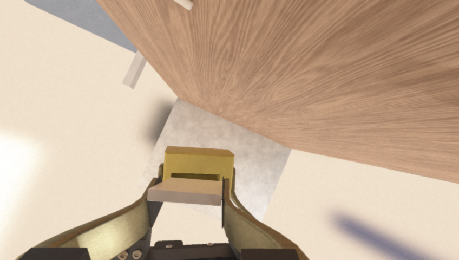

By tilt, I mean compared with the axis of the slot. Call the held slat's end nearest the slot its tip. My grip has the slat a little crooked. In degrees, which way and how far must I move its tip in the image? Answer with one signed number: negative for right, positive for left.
10.0°
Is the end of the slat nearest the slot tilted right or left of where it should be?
right
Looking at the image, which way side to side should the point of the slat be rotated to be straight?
Left
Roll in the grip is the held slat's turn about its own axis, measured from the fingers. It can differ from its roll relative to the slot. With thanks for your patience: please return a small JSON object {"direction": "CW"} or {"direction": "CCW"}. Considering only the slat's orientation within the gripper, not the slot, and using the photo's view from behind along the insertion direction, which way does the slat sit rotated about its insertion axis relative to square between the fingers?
{"direction": "CW"}
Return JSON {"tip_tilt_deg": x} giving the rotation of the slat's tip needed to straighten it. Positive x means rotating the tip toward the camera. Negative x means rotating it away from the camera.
{"tip_tilt_deg": 12.2}
